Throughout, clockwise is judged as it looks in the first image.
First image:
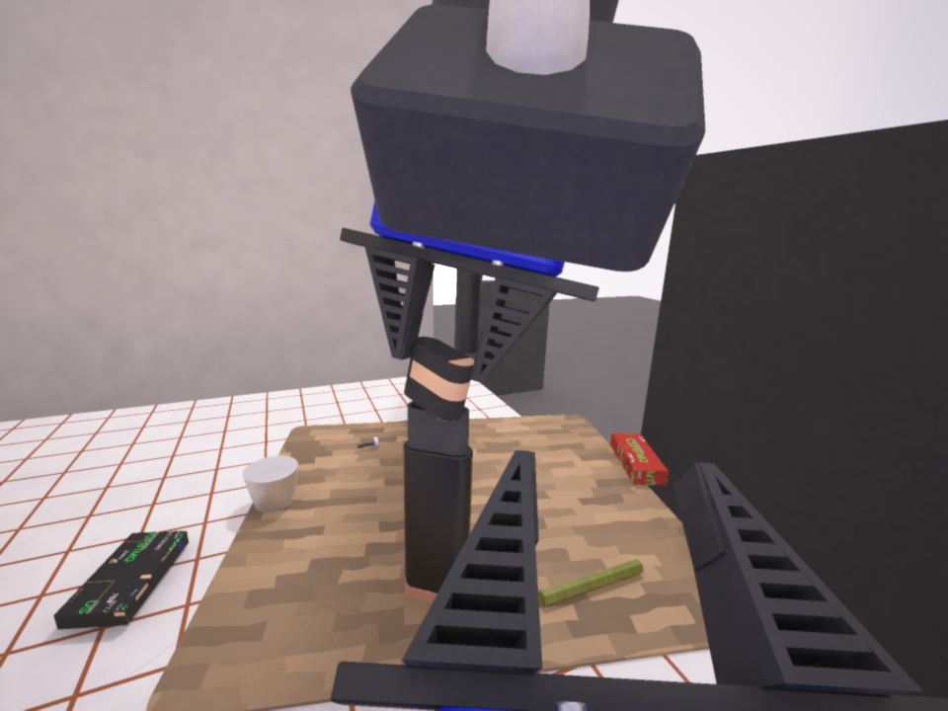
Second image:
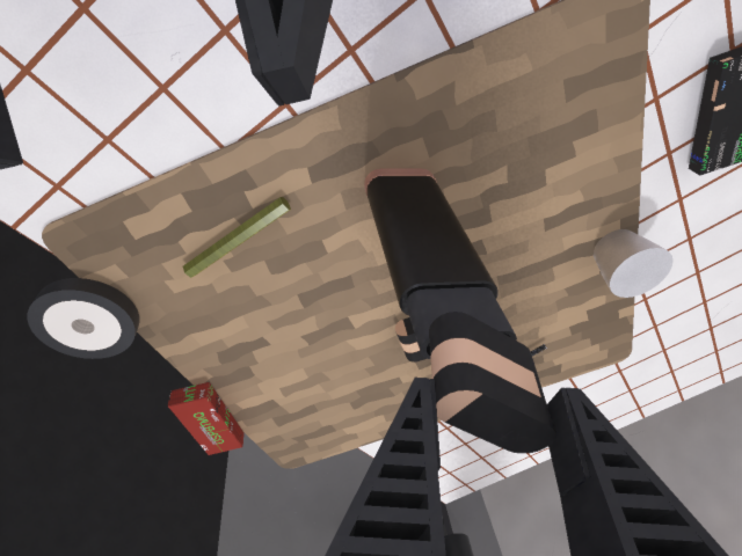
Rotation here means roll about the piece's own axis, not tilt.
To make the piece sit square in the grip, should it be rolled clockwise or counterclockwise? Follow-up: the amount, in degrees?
28° counterclockwise

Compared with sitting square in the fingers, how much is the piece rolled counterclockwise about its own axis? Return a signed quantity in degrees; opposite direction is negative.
-28
